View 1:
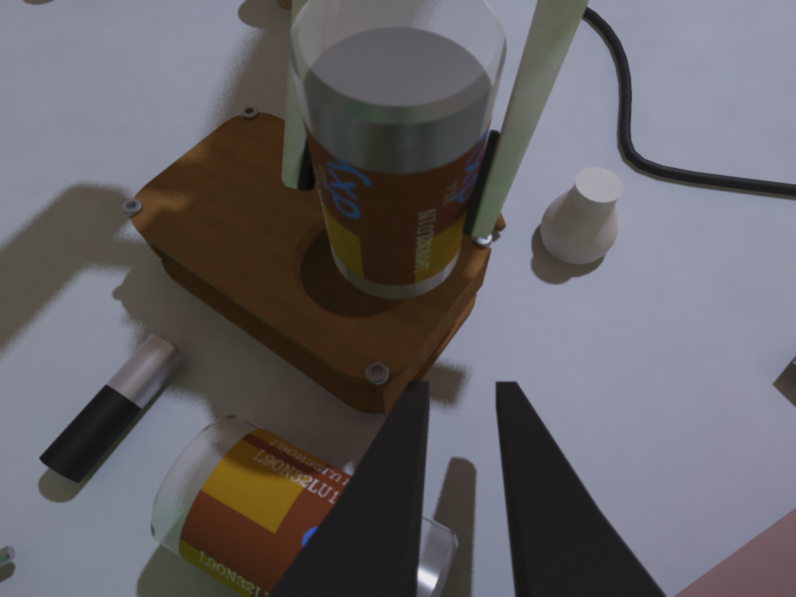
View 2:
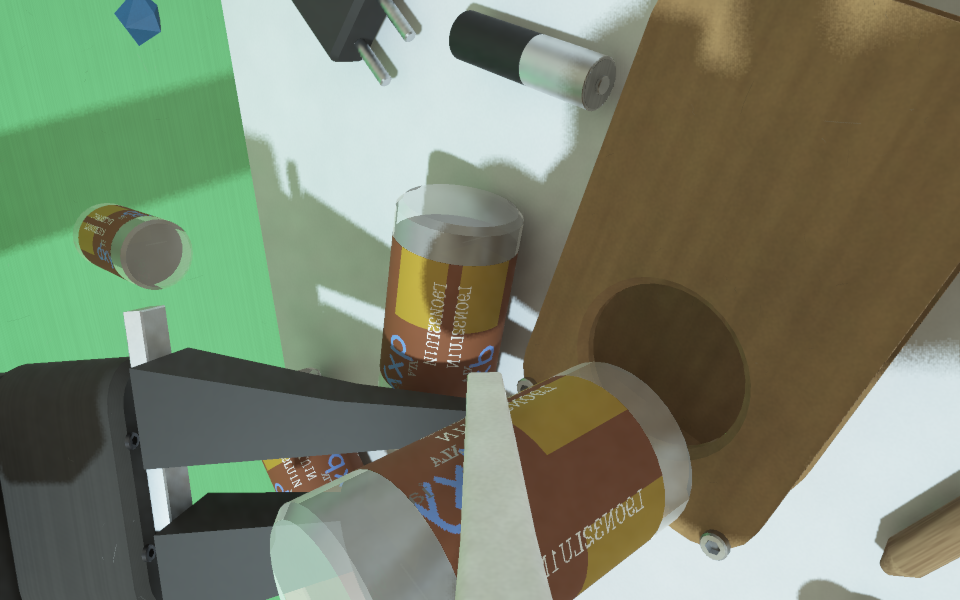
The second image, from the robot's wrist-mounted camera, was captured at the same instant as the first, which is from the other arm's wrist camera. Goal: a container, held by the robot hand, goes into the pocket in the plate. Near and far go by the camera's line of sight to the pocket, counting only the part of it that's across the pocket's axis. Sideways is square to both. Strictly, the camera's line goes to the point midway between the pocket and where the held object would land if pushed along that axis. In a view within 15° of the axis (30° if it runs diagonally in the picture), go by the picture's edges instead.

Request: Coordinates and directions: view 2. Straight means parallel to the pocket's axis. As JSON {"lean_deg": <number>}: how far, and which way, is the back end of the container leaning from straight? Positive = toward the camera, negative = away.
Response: {"lean_deg": -6}

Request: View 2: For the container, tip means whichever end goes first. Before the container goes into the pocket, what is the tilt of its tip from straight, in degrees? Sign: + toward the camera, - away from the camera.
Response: +6°

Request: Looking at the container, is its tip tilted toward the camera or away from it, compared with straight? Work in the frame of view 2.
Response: toward

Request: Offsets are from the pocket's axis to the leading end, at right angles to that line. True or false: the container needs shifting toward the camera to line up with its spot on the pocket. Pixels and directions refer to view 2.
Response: True

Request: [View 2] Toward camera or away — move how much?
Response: 9 mm toward the camera.

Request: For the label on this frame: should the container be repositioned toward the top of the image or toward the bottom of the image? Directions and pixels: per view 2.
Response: Top
